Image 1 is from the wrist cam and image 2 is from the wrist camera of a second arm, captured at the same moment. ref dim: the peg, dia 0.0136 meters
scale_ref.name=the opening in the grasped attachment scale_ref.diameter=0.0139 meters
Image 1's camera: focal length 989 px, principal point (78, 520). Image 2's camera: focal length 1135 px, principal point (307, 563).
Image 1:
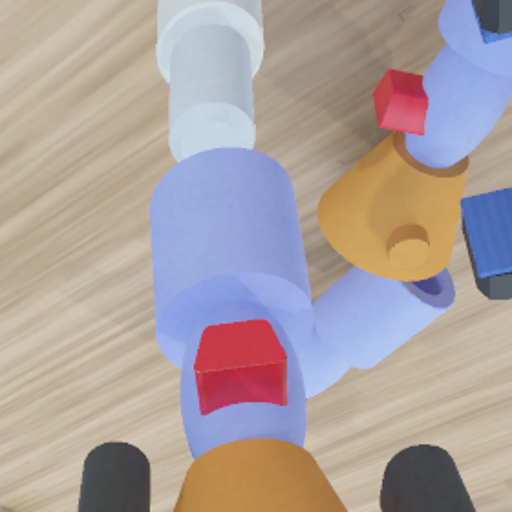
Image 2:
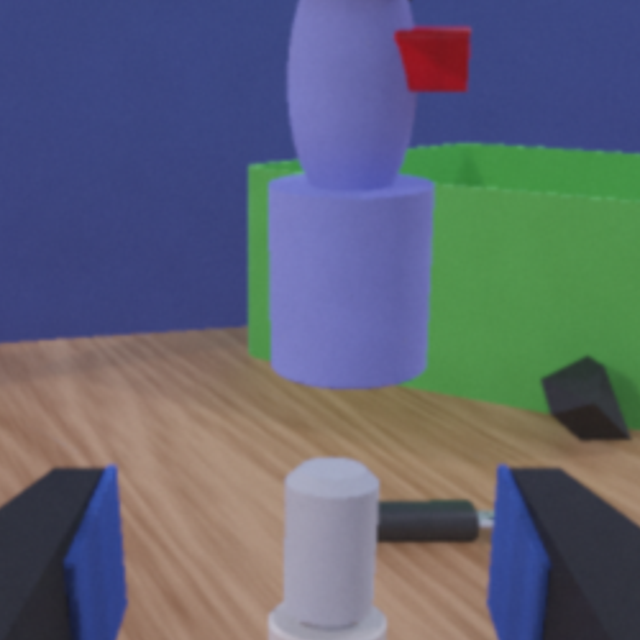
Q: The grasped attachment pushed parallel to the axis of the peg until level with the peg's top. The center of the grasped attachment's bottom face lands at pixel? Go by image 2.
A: (344, 471)

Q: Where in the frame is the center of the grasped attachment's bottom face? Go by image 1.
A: (221, 205)

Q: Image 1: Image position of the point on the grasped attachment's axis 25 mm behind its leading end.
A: (235, 333)

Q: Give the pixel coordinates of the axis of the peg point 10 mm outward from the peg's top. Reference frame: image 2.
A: (335, 401)

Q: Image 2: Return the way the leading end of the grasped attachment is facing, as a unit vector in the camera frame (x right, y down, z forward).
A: [0.00, 0.89, 0.46]

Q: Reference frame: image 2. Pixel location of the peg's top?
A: (332, 468)

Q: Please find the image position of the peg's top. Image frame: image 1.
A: (212, 147)

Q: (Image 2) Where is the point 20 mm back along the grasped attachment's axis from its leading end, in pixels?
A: (350, 216)

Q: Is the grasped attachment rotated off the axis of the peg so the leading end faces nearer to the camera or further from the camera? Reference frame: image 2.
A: further

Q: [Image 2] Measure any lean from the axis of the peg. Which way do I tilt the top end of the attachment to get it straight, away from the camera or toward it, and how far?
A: Away from the camera, 3 degrees

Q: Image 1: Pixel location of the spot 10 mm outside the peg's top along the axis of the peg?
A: (212, 190)

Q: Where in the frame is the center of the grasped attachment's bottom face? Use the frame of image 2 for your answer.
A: (348, 365)

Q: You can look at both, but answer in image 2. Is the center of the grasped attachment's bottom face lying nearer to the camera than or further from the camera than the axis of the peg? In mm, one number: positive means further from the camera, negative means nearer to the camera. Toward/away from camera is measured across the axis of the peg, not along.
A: -1

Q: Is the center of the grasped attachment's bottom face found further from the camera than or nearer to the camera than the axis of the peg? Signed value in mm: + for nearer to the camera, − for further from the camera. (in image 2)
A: 1

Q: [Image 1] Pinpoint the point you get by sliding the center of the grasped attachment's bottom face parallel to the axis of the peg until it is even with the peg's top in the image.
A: (219, 137)

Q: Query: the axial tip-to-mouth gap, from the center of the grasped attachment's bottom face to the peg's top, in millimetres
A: 16
